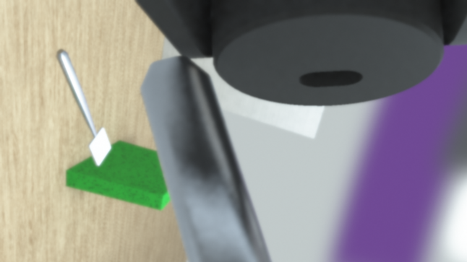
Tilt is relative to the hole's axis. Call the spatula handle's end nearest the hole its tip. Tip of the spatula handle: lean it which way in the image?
Right
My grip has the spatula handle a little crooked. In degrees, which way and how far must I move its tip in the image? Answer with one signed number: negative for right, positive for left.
-15°
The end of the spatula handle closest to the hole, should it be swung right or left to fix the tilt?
It should be swung right.
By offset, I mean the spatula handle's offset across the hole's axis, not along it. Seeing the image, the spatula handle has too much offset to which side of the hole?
The left
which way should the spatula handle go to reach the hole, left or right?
right
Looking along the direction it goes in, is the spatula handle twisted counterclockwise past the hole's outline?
No.
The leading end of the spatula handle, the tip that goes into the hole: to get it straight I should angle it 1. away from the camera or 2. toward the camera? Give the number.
2
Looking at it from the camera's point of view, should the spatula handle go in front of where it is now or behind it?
behind
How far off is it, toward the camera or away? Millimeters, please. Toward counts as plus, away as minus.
+7.5 mm
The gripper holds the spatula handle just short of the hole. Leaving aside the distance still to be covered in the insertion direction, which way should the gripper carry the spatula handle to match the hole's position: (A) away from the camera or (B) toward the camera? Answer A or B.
A
